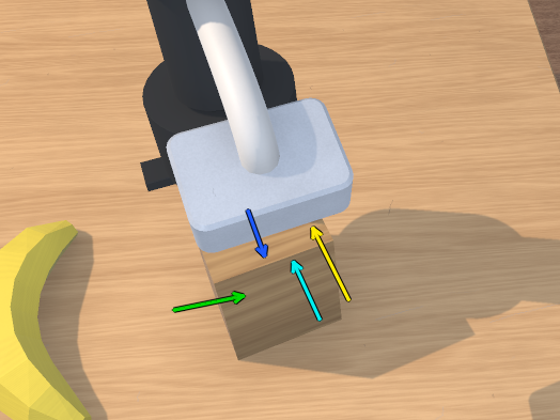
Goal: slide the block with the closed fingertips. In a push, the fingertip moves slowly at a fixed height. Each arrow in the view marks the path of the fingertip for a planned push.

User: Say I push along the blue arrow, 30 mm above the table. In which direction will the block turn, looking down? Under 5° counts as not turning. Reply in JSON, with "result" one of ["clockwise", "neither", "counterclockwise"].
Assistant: {"result": "neither"}
